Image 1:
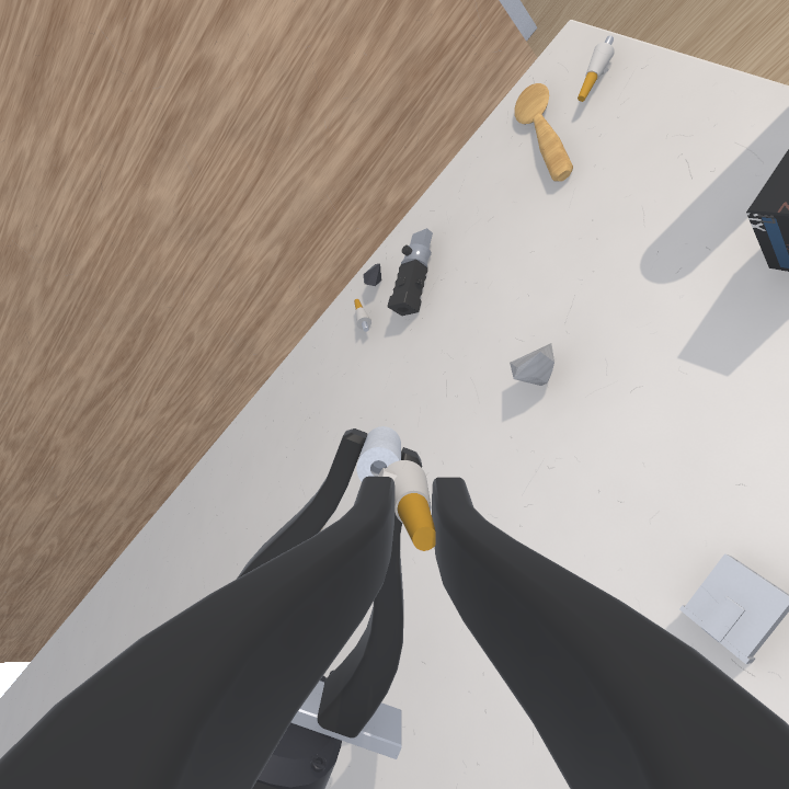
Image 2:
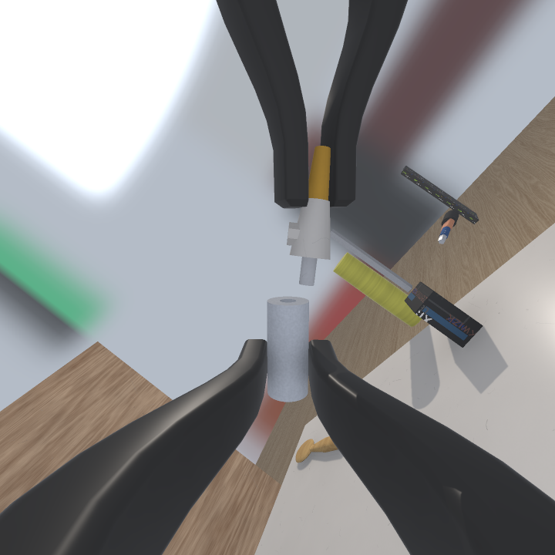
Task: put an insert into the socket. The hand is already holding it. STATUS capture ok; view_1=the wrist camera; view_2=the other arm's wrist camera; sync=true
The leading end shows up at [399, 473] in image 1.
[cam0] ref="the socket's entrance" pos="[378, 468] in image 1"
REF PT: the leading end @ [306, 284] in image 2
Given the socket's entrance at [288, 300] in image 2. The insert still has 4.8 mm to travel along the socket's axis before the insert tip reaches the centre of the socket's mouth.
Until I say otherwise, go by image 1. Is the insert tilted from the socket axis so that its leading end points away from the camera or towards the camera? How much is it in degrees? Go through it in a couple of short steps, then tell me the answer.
Leading end at [399, 473]
30 mm back along its center line: [415, 513]
If it were straight, that would be at [398, 514]
The difference has a component of 2.6 px towards the camera
At about 4.24 px/mm, that's 2.6 / 4.24 = 0.6 mm
Its tail end leans asin(0.6 / 30) = 1° that way, so its leading end points away from the camera
Answer: away, 1°
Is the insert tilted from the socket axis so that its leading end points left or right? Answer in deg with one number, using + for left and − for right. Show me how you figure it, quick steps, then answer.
Leading end at [399, 473]
30 mm back along its center line: [415, 513]
If it were straight, that would be at [398, 514]
The difference has a component of 16.0 px right
At about 4.42 px/mm, that's 16.0 / 4.42 = 3.6 mm
Its tail end leans asin(3.6 / 30) = 7° that way, so its leading end points left
Answer: 7
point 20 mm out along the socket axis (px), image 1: [374, 491]
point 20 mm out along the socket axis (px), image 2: [288, 237]
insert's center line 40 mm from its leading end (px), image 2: [321, 158]
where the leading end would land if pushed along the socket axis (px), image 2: [306, 299]
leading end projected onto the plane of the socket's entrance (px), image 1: [399, 468]
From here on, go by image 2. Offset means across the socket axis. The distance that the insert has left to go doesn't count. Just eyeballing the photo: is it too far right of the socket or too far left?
It's too far right.
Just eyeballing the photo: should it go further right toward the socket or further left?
It should go further left.
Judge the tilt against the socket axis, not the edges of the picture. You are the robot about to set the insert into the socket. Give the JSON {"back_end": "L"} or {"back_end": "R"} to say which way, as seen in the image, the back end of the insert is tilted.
{"back_end": "R"}
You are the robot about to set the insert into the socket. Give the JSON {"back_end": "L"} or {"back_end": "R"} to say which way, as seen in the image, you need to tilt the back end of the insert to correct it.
{"back_end": "L"}
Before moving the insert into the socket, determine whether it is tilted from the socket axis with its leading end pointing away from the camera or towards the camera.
towards
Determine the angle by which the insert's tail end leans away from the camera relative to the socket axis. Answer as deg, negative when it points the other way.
3
